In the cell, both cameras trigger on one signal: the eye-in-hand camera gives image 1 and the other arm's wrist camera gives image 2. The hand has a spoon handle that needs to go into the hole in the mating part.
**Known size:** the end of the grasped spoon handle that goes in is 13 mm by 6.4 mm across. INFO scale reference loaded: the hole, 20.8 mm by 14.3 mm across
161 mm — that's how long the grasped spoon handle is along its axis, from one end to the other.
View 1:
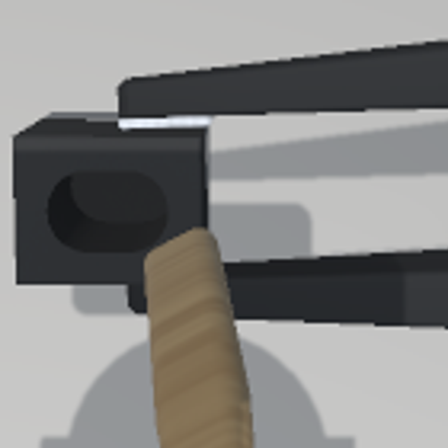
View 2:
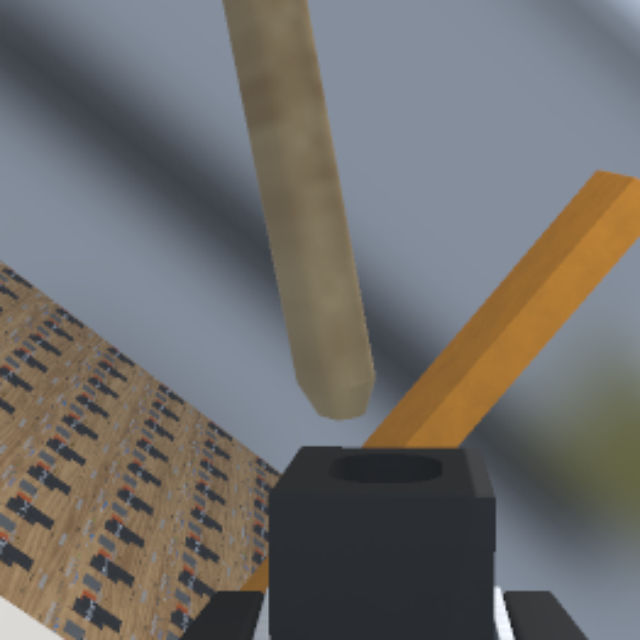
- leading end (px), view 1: [180, 247]
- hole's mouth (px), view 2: [386, 467]
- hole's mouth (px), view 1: [107, 211]
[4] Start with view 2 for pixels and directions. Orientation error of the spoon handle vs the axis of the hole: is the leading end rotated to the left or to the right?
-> right
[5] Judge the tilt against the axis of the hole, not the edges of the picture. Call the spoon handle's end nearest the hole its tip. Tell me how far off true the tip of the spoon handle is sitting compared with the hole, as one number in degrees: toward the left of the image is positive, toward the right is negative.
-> -10°
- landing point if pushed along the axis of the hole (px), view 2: [341, 487]
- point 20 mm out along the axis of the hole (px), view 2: [386, 309]
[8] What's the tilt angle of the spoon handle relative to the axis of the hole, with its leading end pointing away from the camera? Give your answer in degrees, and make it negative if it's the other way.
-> 5
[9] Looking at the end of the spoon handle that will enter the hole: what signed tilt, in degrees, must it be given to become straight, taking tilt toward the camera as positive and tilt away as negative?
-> 5°
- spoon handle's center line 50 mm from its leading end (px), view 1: [198, 374]
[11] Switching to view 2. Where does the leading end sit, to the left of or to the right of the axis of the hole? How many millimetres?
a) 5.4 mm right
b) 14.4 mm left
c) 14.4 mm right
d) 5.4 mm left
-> d
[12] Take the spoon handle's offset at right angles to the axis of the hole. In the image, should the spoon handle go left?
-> No
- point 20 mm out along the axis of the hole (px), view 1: [95, 230]
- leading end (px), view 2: [341, 413]
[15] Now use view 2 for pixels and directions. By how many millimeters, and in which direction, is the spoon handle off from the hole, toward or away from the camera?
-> 12.5 mm toward the camera
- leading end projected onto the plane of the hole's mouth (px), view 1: [182, 239]
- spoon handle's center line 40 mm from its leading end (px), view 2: [274, 58]
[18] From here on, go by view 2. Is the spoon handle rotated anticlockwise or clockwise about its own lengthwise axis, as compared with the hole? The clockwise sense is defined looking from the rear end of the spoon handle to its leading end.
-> anticlockwise
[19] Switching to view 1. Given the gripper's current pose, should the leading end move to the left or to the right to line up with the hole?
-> left
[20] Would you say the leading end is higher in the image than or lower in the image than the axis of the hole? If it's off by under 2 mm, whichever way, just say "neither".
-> lower
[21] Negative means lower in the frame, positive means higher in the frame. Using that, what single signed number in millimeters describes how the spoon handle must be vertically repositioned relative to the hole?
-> +4.8 mm
